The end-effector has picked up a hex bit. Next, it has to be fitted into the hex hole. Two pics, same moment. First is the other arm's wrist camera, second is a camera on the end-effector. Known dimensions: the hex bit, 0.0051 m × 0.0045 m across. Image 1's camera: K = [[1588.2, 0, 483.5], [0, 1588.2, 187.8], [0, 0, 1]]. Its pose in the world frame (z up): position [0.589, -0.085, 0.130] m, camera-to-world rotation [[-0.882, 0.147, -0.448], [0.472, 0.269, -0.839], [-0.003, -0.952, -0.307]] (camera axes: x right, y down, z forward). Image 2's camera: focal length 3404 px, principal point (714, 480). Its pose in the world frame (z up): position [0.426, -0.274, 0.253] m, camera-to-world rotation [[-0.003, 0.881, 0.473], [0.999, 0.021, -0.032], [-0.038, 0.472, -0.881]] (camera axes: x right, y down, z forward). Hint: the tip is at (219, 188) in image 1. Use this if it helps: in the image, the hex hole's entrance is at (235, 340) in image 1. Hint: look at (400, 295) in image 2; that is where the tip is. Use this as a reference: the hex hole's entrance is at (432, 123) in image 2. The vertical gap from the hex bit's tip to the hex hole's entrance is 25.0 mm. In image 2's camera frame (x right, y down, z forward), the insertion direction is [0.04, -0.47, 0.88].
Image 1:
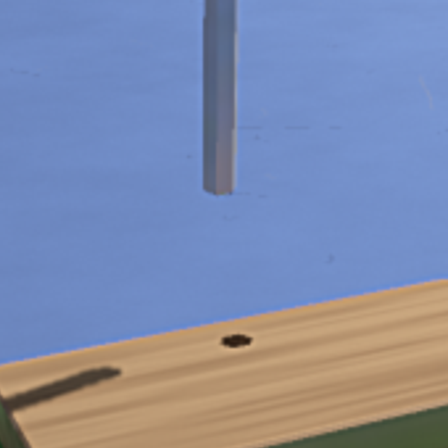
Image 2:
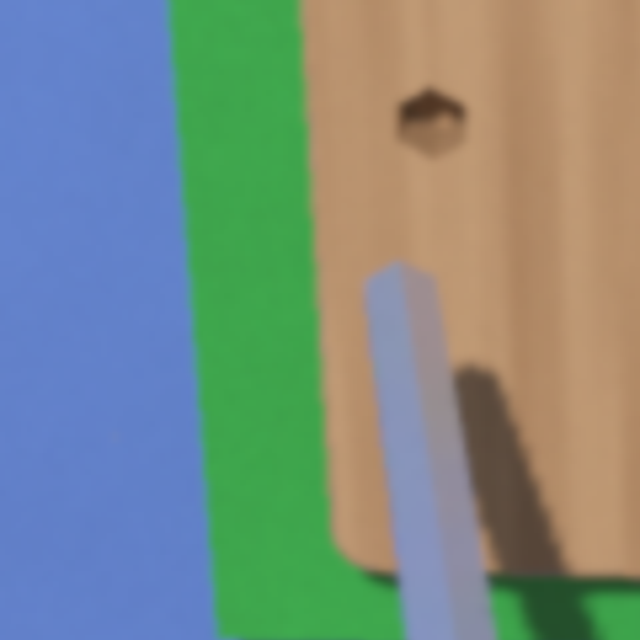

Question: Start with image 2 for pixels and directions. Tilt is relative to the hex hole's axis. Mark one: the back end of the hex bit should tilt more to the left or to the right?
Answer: left
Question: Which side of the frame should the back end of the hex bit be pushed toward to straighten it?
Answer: Left
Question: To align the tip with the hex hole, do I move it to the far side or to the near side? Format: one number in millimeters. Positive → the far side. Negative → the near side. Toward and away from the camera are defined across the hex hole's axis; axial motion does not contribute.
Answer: -1.2
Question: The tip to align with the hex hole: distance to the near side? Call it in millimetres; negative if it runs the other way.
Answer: 1.2
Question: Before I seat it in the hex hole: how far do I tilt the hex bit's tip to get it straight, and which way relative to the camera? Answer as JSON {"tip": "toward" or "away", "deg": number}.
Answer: {"tip": "toward", "deg": 3}
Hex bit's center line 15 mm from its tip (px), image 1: (220, 96)
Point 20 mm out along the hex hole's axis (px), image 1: (229, 218)
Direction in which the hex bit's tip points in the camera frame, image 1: [-0.08, 0.89, 0.45]
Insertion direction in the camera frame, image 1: [0.00, 0.95, 0.31]
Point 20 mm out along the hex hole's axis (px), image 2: (397, 241)
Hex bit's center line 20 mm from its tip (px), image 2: (421, 438)
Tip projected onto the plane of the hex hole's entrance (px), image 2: (443, 143)
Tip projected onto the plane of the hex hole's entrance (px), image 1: (228, 344)
